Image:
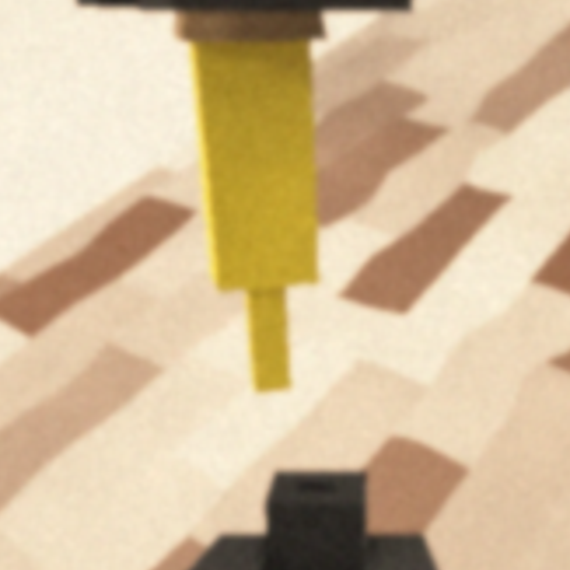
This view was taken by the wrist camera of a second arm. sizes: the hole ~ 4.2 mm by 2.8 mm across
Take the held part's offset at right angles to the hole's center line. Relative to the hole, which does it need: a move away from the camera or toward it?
away
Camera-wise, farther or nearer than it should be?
Nearer
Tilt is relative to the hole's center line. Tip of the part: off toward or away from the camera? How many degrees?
Away, 8°
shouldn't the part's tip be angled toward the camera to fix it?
yes
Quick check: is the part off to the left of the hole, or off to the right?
It's off to the left.
